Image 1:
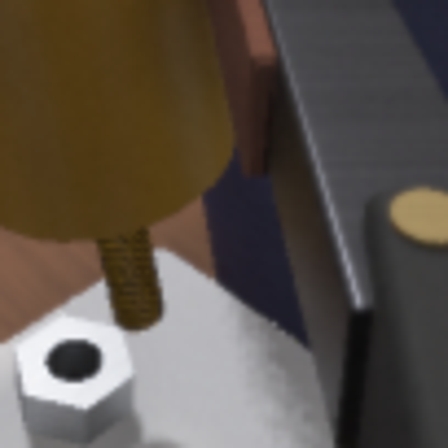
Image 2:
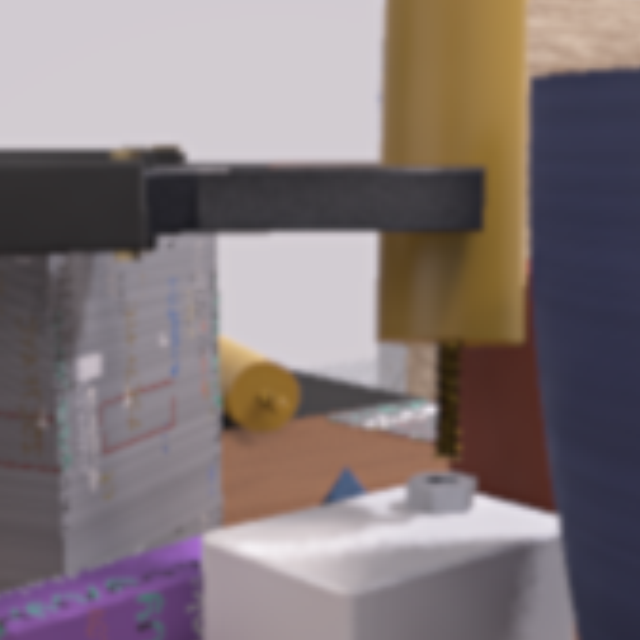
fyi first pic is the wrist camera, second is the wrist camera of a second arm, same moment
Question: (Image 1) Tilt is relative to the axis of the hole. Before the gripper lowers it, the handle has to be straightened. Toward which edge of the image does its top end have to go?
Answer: Right
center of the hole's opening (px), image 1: [74, 360]
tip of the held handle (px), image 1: [139, 313]
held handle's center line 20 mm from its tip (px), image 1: [106, 164]
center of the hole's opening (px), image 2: [441, 480]
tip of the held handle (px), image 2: [446, 458]
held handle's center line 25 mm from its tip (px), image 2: [448, 324]
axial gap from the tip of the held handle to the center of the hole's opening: 6.1 mm
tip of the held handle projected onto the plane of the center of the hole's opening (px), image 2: [445, 489]
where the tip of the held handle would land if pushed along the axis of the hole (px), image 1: [137, 357]
